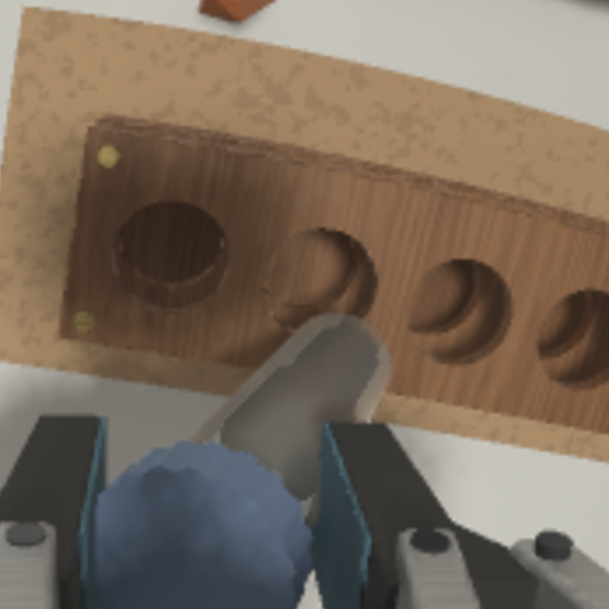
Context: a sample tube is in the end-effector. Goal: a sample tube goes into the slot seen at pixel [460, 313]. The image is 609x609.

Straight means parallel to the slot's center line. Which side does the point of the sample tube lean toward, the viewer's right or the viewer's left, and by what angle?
The viewer's right, 21°

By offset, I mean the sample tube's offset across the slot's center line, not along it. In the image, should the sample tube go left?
No

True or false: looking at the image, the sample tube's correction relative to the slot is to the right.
True

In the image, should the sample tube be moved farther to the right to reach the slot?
Yes

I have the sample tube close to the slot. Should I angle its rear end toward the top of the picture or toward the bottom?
Bottom

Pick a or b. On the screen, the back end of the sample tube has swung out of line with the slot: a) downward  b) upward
b

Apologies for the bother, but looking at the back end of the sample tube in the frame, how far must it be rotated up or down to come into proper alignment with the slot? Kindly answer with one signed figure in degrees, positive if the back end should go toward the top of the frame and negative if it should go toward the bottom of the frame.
-2°

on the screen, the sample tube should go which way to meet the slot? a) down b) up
b

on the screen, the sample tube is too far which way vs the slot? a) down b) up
a
